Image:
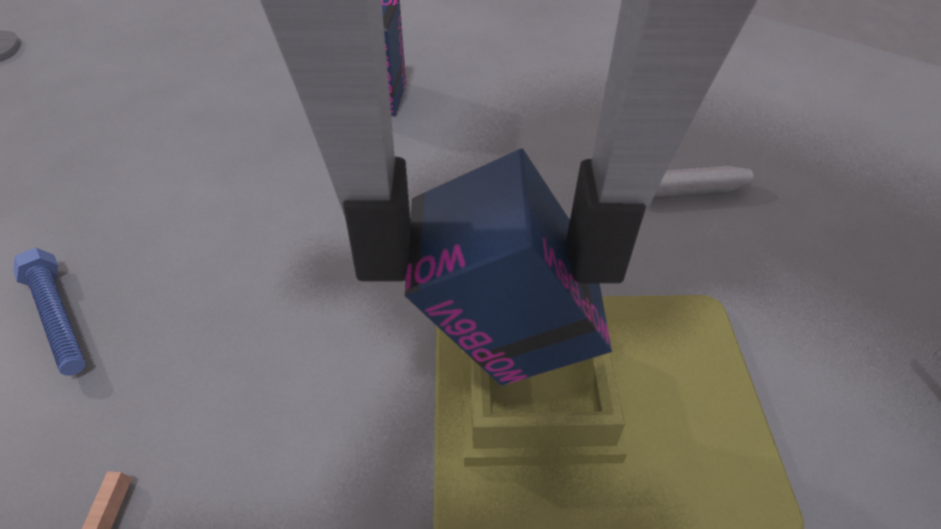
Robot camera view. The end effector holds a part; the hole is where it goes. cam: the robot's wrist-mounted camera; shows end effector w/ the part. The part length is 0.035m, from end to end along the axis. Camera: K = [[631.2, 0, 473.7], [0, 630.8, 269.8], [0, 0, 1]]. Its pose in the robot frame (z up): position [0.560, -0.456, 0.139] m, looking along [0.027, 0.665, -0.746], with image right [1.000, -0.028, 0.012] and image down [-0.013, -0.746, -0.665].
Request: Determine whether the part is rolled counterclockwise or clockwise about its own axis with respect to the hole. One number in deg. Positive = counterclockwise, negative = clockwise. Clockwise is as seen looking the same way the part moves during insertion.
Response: -1
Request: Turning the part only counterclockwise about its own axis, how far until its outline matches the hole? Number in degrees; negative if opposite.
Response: 1
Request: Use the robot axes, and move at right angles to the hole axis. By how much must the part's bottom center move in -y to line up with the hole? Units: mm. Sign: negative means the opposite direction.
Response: -1.3
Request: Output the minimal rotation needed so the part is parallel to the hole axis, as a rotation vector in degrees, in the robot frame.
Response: [0, 31, 0]
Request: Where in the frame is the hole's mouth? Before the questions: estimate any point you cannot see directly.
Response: (542, 360)
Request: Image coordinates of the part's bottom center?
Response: (550, 321)
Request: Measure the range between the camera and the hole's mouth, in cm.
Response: 14.5 cm
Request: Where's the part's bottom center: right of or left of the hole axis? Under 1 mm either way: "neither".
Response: neither
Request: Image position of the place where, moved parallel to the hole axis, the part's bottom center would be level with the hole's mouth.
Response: (543, 365)
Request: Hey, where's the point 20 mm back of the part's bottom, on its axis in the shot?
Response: (504, 266)
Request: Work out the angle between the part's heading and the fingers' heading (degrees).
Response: 31
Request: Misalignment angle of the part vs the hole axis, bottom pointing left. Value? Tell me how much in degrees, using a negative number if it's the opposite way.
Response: -30
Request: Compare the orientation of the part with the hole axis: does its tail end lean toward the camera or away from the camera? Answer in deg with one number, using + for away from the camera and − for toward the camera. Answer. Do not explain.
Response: -8
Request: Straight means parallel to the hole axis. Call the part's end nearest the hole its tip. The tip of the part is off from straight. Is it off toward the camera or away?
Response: away
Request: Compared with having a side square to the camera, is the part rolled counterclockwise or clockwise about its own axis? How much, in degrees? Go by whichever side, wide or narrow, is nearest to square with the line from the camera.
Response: 27° clockwise
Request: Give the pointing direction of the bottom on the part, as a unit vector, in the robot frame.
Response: [0.51, 0.00, -0.86]
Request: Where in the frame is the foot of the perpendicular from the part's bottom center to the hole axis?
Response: (549, 316)
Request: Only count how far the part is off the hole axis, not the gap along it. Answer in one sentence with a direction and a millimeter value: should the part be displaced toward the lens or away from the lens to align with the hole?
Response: It should be displaced 1.2 mm away from the lens.
